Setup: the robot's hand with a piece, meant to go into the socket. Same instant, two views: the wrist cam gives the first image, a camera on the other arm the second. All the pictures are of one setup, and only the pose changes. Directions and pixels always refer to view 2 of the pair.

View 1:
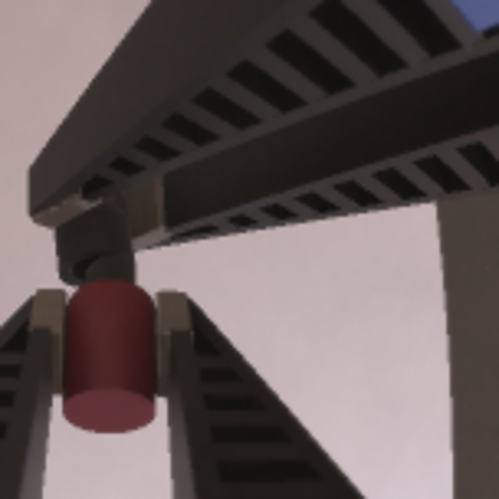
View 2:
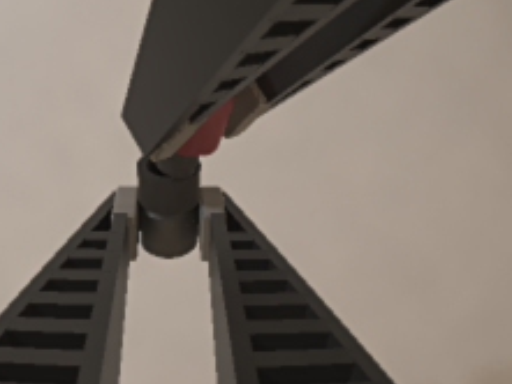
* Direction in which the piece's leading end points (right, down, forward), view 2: [-0.22, 0.74, 0.63]
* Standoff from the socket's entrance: 3.2 mm

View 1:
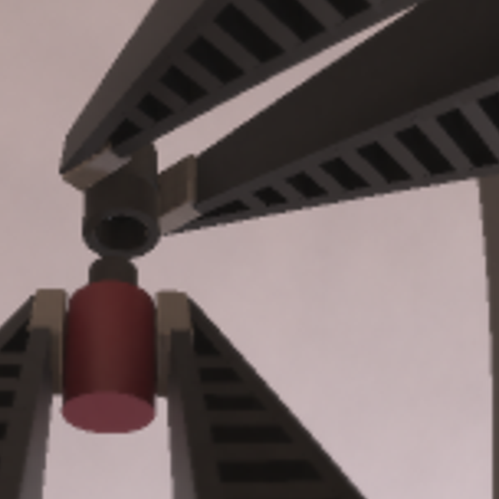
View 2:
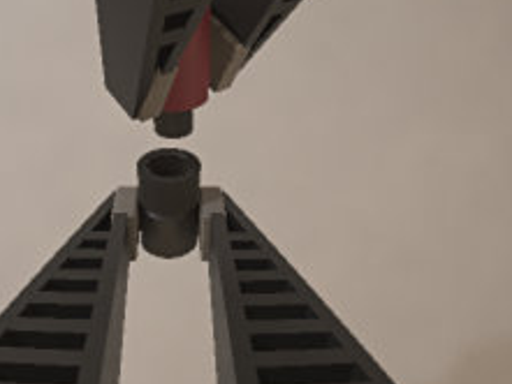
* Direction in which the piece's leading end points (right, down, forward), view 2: [0.02, 0.81, 0.58]
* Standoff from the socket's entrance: 9.3 mm

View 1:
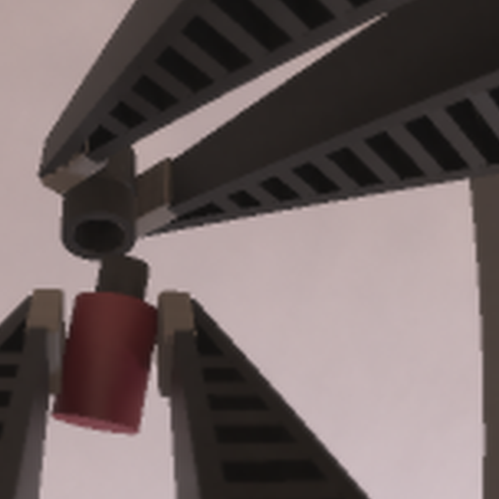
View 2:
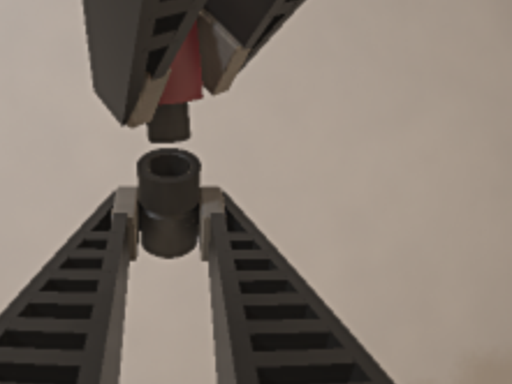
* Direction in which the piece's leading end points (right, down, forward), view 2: [0.09, 0.95, 0.28]
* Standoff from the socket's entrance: 12.3 mm

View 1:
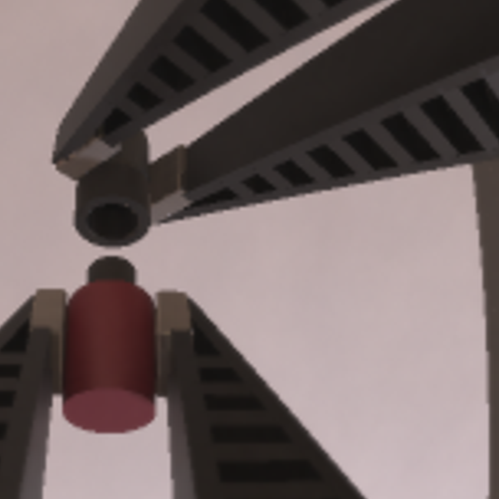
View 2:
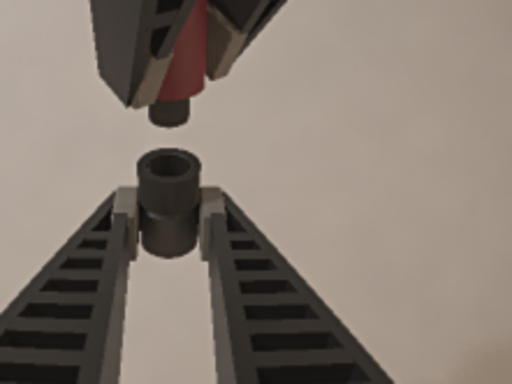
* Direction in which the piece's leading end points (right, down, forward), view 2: [0.01, 0.79, 0.61]
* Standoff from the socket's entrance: 13.1 mm
